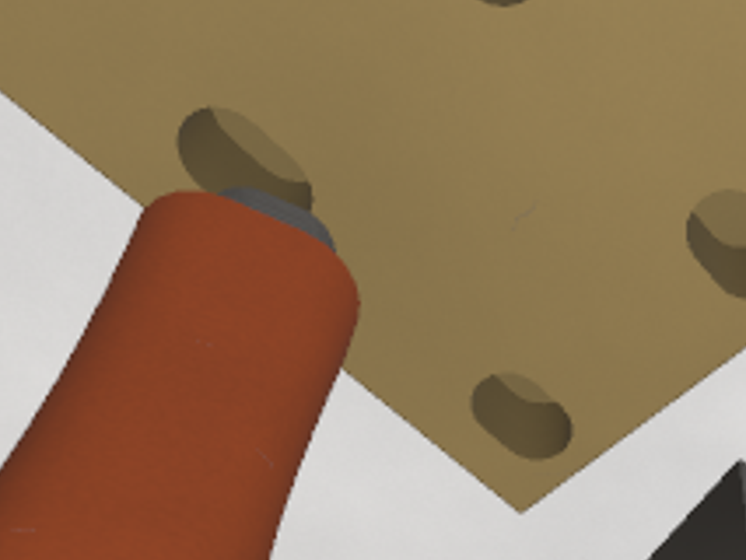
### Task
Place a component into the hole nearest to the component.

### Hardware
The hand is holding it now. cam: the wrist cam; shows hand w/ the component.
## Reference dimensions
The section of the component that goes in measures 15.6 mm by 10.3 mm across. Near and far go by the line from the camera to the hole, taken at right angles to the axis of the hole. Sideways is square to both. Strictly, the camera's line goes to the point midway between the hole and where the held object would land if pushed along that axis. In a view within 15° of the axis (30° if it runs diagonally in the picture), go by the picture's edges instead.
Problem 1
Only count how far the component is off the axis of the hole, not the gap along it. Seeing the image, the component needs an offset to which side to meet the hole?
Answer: The left
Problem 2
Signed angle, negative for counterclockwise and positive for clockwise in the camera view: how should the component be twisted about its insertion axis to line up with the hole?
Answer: 23°
